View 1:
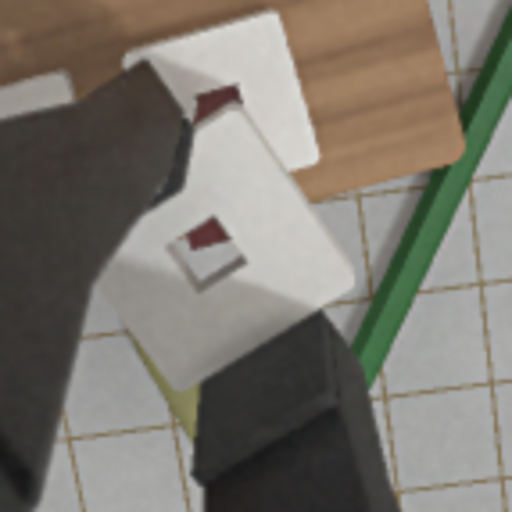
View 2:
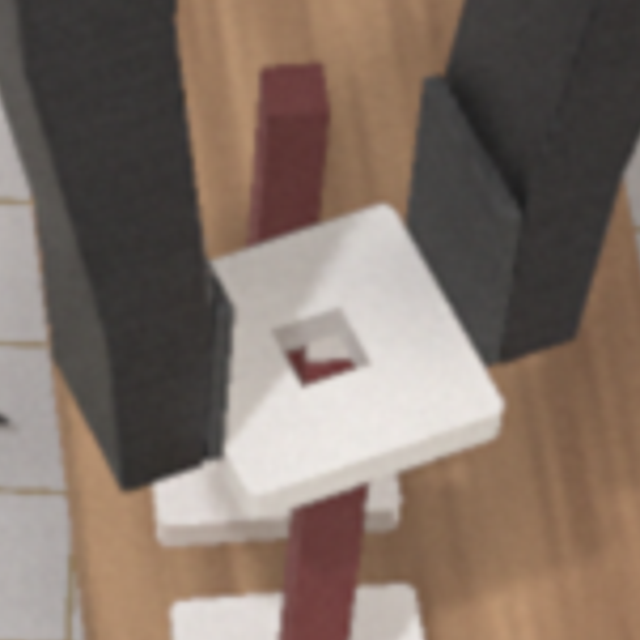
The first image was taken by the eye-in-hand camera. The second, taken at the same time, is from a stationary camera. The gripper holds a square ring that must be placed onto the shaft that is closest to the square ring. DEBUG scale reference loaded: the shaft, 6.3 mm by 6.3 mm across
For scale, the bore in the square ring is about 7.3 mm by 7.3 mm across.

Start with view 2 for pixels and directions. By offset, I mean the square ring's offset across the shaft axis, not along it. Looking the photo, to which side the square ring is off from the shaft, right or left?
Left
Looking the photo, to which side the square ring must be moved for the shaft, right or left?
Right
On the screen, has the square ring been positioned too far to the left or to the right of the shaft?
It has been positioned too far to the left.
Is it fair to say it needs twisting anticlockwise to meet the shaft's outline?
No
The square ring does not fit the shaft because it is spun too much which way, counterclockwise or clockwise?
counterclockwise
